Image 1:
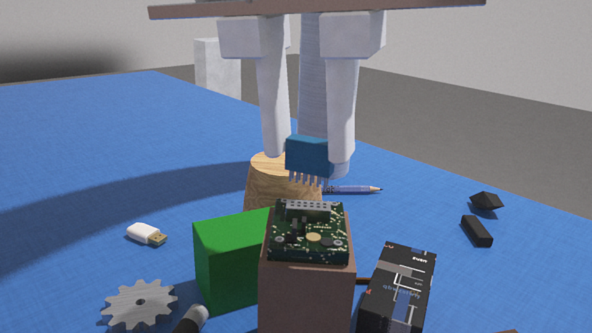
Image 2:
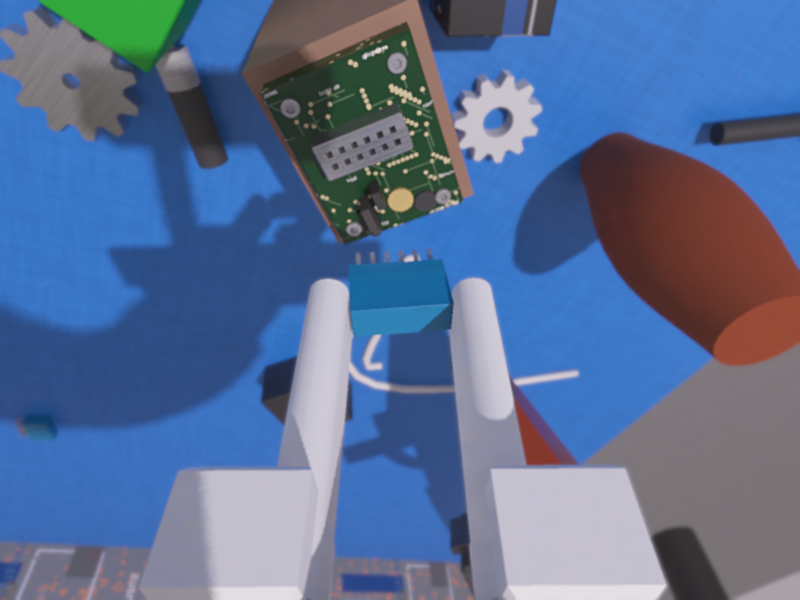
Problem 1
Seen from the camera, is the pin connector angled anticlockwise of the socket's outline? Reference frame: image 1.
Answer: No
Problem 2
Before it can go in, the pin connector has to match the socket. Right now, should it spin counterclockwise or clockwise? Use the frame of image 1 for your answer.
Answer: counterclockwise
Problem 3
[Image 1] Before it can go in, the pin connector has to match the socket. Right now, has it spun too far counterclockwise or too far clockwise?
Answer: clockwise
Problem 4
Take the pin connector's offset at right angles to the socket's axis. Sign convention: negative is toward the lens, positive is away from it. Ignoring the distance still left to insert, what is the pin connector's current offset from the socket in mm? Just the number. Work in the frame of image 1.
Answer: -19.4
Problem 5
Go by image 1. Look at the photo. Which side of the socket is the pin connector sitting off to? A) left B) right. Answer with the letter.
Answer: A
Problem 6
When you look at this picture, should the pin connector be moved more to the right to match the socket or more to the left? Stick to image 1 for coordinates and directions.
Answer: right
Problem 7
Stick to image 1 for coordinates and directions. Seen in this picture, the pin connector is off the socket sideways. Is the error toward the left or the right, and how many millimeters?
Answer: Toward the left, 0.8 mm
